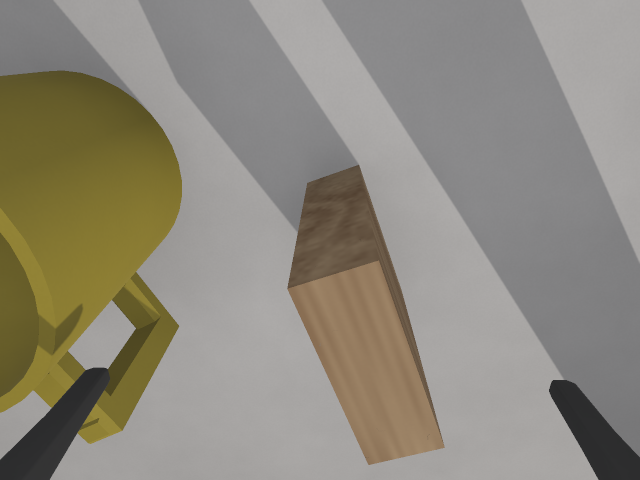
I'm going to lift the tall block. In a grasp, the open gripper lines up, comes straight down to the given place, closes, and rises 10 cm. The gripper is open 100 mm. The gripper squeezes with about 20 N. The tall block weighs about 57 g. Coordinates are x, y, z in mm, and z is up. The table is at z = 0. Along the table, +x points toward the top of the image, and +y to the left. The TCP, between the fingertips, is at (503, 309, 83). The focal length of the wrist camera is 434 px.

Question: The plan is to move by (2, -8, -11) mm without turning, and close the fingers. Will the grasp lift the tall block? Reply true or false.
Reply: true

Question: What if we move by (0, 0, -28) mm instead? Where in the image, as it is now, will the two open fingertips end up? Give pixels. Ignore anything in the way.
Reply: (155, 305) and (504, 314)

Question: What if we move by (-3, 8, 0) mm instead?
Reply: (79, 384) and (512, 396)

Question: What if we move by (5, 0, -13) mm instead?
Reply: (129, 324) and (530, 334)

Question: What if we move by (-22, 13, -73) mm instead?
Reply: (173, 290) and (421, 296)

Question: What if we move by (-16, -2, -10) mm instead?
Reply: (148, 397) and (529, 407)

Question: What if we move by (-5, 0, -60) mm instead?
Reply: (190, 270) and (470, 276)

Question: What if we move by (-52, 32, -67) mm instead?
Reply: (134, 358) and (372, 365)

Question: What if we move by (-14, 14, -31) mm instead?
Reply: (118, 338) and (445, 346)
